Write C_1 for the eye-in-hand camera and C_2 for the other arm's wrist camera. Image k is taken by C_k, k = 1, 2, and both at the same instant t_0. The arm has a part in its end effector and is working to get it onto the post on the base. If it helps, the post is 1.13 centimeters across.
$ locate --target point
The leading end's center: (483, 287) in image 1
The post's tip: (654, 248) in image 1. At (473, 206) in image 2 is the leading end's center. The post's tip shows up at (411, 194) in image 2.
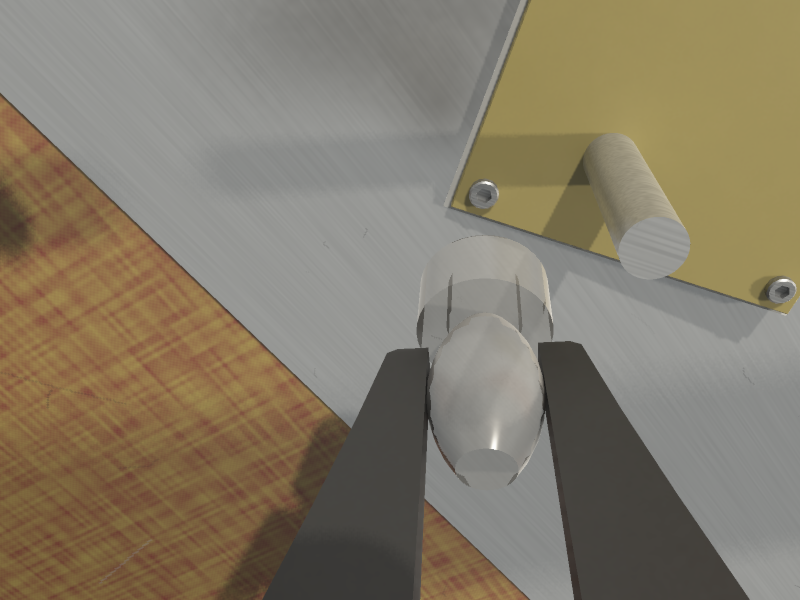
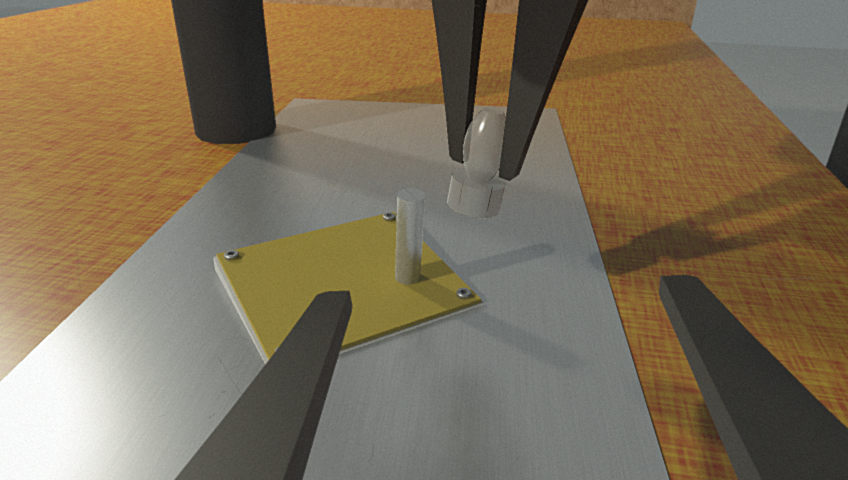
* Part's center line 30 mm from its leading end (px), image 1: (485, 423)
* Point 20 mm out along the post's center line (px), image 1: (685, 313)
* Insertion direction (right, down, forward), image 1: [0.06, -0.50, 0.86]
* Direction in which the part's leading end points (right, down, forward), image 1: [0.07, -0.61, 0.79]
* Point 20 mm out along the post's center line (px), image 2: (413, 149)
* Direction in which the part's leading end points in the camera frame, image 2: [-0.16, 0.87, 0.47]
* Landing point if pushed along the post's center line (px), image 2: (472, 215)
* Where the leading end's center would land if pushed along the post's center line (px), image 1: (482, 275)
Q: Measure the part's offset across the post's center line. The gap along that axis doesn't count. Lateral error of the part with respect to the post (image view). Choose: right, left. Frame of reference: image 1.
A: Left
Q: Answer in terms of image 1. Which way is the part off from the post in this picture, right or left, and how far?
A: Left, 28 mm
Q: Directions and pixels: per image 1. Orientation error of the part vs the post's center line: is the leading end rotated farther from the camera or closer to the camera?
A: Closer
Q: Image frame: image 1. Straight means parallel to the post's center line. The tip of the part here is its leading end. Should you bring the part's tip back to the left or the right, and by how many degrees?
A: The left, 3°
